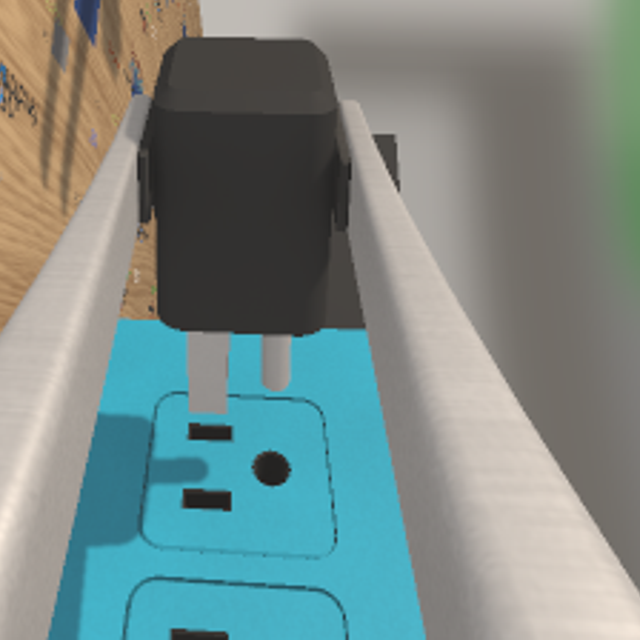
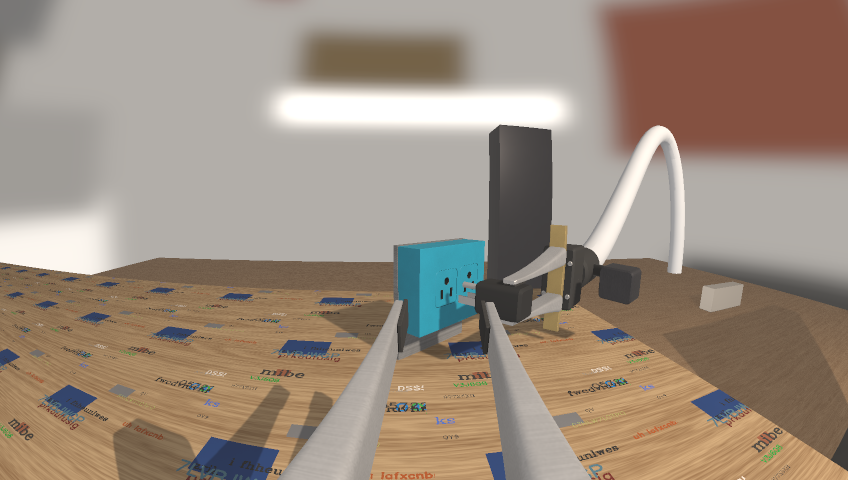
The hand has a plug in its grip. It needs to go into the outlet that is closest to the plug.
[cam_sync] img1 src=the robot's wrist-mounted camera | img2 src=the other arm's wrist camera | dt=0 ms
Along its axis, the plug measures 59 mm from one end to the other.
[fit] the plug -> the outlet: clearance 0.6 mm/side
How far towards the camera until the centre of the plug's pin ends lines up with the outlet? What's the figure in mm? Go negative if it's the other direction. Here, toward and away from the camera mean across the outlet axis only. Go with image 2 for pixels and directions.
0
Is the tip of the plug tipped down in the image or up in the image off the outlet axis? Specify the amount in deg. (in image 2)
0.1 degrees up
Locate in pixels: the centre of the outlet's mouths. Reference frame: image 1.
(237, 466)
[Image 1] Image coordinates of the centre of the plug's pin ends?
(240, 380)
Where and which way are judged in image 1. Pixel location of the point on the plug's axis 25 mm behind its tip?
(242, 255)
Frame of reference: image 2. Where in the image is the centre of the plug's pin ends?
(463, 291)
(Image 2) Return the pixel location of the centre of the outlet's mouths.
(446, 287)
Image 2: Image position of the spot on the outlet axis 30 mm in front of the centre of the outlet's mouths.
(475, 293)
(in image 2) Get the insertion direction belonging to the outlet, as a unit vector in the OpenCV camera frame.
[-0.73, -0.08, 0.68]
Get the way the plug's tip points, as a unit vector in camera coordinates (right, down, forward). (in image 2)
[-0.73, -0.08, 0.68]
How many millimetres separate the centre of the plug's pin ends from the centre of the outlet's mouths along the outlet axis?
18 mm
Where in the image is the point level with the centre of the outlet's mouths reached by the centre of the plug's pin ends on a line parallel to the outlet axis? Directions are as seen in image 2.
(446, 287)
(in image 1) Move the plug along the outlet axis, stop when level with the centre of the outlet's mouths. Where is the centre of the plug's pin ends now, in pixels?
(238, 464)
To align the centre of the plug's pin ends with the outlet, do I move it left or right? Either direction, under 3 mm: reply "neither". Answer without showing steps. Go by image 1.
neither
